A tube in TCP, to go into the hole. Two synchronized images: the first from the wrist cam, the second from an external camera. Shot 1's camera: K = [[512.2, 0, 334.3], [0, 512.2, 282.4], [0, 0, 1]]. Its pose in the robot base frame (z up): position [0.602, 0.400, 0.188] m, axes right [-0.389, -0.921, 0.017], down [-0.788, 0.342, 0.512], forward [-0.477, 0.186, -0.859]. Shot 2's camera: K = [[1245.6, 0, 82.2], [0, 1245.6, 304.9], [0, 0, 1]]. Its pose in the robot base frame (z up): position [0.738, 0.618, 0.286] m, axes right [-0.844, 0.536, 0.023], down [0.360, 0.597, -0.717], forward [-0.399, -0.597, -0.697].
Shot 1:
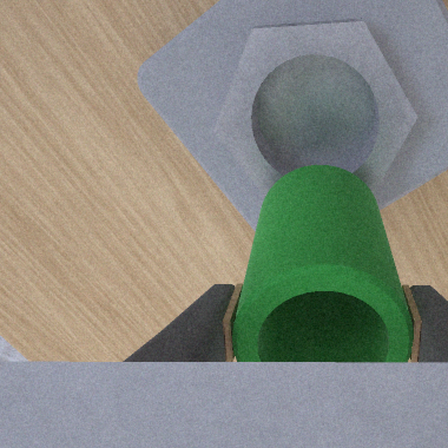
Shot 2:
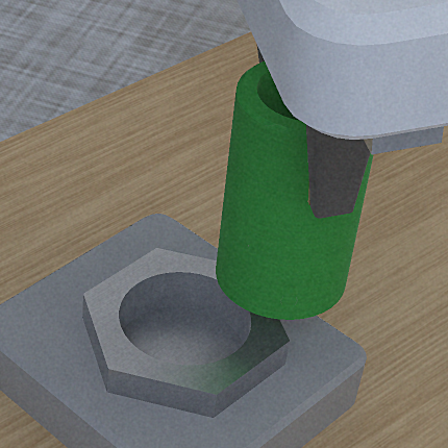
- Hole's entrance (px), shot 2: (184, 316)
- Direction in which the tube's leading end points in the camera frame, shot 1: [-0.04, -0.51, 0.86]
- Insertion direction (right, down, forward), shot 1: [-0.02, -0.51, 0.86]
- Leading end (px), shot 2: (280, 274)

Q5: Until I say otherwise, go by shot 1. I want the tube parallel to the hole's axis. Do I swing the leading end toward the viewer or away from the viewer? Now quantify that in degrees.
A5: 0°
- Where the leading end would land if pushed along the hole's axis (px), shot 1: (320, 208)

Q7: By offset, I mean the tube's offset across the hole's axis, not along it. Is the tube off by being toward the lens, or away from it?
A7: Away from the lens, 27.6 mm.
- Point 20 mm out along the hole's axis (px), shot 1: (314, 141)

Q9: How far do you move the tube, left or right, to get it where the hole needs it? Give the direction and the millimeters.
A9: 2.5 mm left

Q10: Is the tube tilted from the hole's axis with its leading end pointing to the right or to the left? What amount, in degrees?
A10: Left, 1°
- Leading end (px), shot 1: (320, 223)
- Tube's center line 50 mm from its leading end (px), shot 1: (322, 312)
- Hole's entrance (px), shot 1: (315, 123)
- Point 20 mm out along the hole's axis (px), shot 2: (190, 266)
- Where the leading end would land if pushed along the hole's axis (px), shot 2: (274, 304)

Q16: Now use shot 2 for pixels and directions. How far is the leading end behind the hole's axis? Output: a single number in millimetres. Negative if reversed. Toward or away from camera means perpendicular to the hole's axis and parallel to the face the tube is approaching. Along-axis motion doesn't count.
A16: 10.6
